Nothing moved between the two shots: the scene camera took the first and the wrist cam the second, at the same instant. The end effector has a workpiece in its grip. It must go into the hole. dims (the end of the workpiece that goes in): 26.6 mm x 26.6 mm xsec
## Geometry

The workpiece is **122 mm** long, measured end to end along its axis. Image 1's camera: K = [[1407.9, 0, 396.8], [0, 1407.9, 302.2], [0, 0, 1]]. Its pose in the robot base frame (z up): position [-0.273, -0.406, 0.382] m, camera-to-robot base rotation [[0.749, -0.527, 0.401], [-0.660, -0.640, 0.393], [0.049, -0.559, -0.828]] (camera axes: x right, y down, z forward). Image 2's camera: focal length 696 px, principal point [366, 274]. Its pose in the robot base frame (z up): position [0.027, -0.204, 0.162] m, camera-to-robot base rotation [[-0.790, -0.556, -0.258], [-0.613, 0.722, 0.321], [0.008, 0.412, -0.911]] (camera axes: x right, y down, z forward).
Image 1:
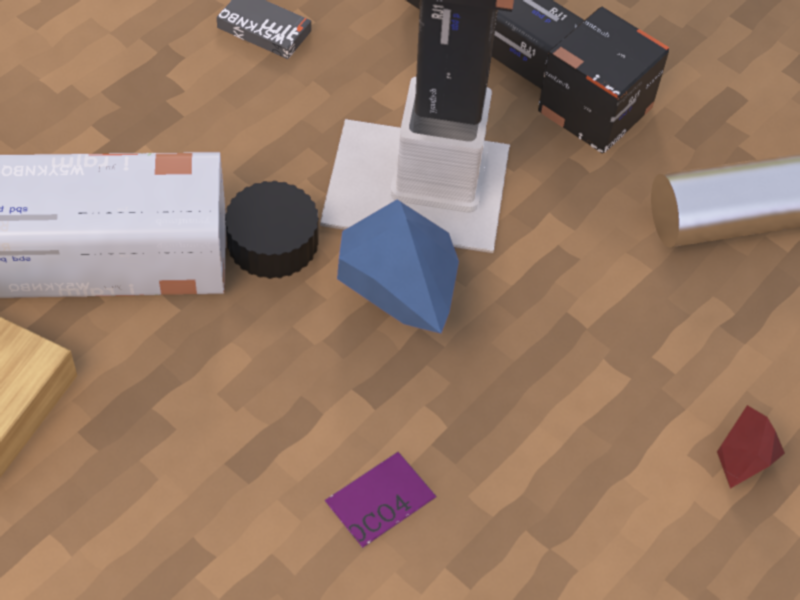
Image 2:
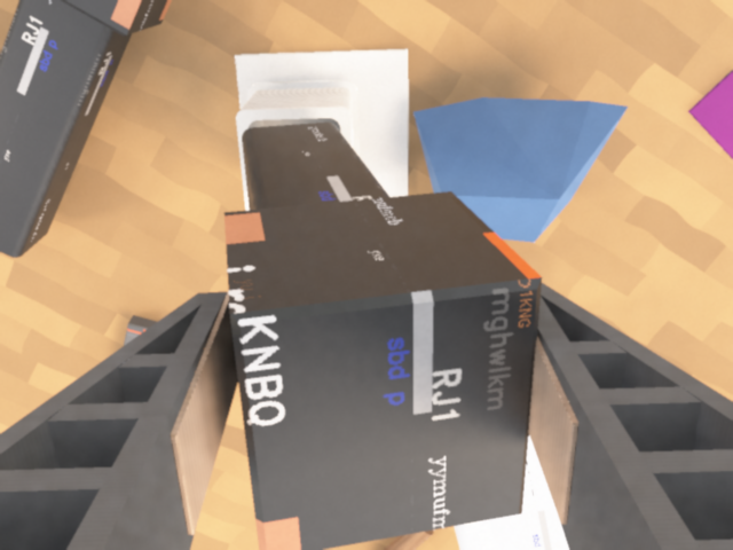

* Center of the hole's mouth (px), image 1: [446, 112]
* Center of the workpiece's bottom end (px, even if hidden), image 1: [451, 92]
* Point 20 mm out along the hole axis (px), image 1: [450, 77]
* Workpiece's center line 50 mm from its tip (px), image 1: [458, 19]
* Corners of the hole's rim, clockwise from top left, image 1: [417, 82], [484, 92], [475, 142], [407, 132]
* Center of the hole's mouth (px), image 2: [296, 164]
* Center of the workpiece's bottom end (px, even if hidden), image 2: [292, 171]
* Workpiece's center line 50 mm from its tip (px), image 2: [317, 232]
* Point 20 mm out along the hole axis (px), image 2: [290, 184]
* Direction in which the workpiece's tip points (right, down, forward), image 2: [-0.20, -0.40, 0.89]
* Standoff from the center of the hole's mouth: 11.6 mm
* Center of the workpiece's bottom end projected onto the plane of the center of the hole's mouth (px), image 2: [296, 160]
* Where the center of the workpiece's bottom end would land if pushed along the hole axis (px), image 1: [449, 112]

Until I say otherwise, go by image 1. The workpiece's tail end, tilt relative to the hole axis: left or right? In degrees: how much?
Left, 1°

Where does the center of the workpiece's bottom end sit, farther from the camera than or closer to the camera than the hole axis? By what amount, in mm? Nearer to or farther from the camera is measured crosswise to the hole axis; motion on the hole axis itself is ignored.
0.0 mm

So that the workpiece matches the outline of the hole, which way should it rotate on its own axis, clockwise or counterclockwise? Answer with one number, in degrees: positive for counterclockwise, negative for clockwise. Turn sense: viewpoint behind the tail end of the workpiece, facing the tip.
0

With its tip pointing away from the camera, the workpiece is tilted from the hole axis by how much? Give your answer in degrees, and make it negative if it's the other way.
11

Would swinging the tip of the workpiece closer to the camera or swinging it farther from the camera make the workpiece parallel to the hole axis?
Closer

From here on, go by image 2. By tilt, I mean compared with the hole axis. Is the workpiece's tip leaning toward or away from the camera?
It's leaning away from the camera.

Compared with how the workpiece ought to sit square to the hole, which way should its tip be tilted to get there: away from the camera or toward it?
Toward it
